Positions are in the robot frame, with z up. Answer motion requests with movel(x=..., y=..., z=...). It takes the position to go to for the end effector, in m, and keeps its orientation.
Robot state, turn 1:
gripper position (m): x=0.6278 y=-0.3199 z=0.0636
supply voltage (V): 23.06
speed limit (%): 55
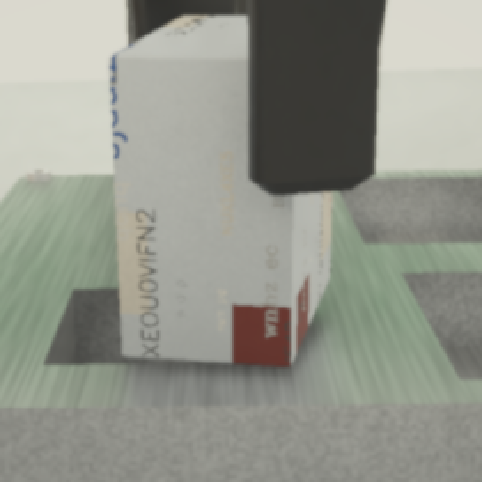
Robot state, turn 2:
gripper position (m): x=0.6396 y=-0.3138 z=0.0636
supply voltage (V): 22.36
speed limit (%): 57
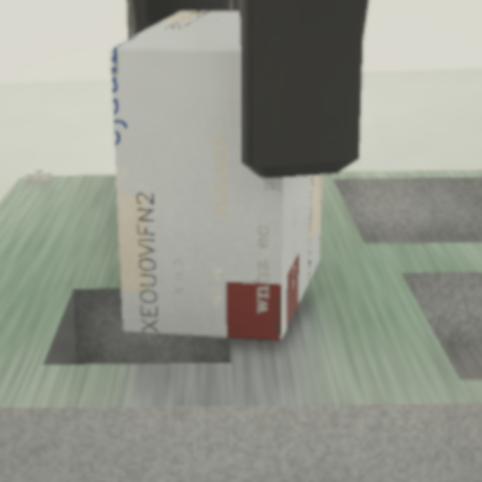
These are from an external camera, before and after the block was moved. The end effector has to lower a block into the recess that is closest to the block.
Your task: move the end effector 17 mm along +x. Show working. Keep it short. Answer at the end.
Now at x=0.6396 y=-0.3138 z=0.0636
Move by x=0.0170 y=0.0000 z=0.0000
x: 0.6396 + 0.0170 = 0.6566
y: -0.3138 + 0.0000 = -0.3138
z: 0.0636 + 0.0000 = 0.0636
So: movel(x=0.6566, y=-0.3138, z=0.0636)
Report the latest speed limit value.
57%
